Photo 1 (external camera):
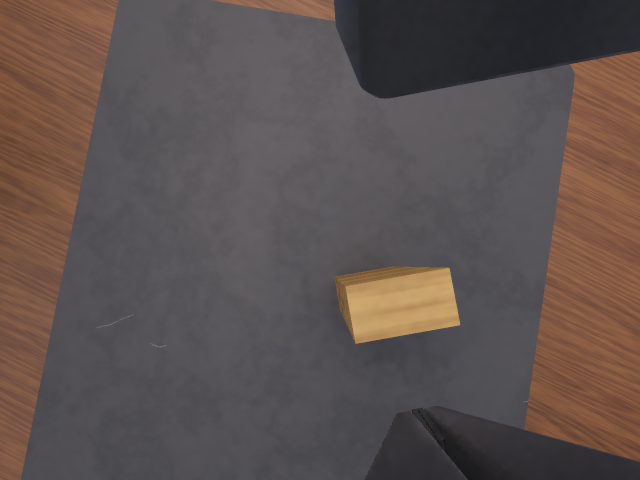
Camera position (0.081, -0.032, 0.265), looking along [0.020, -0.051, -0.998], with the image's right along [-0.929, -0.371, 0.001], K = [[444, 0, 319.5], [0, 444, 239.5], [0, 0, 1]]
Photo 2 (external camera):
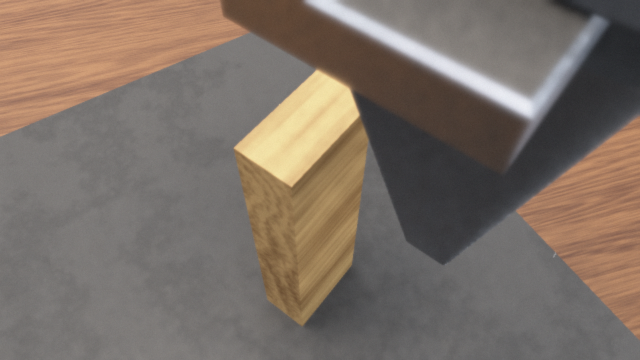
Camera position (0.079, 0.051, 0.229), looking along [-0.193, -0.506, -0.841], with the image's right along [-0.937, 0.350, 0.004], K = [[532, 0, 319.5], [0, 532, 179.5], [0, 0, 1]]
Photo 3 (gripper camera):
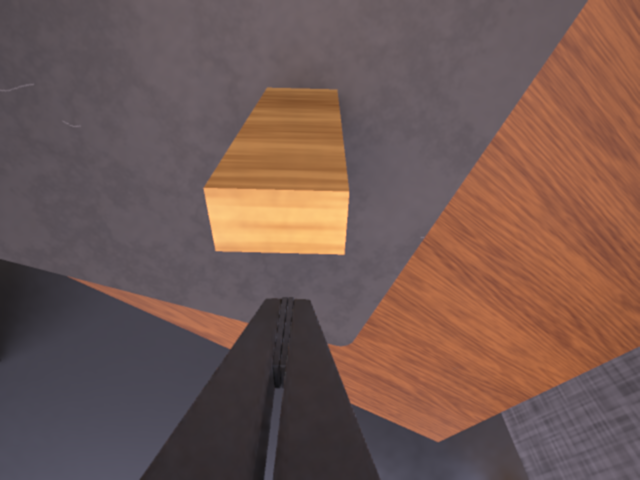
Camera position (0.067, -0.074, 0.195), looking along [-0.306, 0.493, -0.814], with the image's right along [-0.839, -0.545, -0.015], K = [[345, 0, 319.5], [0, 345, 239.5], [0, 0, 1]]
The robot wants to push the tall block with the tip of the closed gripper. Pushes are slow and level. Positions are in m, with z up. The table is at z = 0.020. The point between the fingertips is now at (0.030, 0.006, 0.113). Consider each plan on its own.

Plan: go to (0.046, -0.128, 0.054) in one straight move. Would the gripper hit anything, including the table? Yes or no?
Yes

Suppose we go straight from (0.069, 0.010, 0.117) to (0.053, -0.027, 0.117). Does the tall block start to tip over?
Yes
